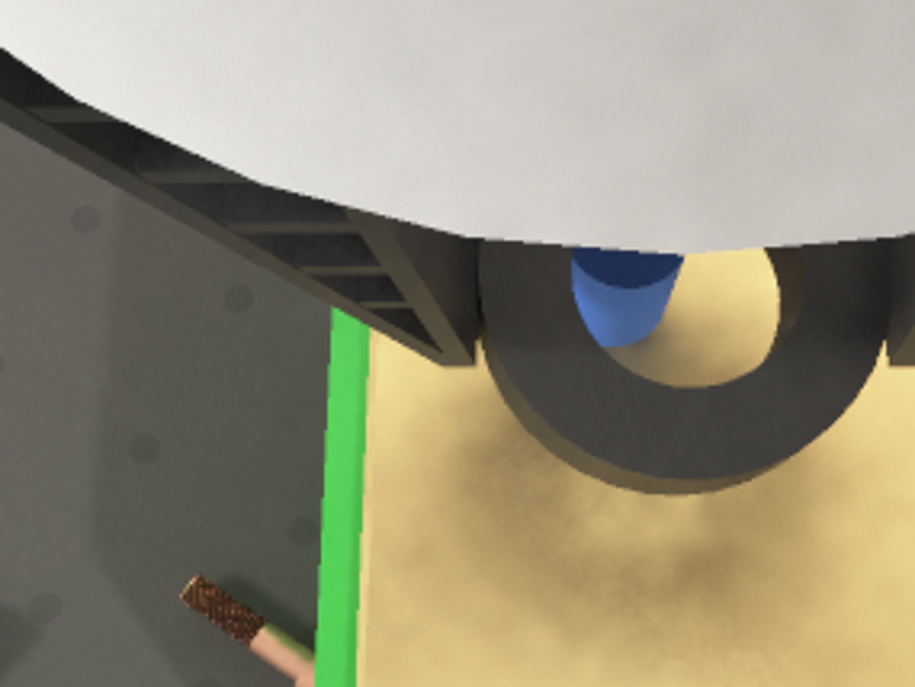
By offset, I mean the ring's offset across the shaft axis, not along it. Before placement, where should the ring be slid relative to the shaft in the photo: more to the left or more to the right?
It should be slid more to the left.
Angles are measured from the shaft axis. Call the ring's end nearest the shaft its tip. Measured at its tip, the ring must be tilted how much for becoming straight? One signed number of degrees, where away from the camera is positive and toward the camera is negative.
-6°
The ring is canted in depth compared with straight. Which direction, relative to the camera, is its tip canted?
Away from the camera
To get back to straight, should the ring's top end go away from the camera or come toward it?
Away
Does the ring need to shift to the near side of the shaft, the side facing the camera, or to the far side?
far
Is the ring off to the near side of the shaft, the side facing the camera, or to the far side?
near
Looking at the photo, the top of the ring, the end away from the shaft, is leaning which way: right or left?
right
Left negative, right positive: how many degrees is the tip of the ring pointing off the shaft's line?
-2°
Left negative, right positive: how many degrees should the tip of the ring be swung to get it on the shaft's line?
2°
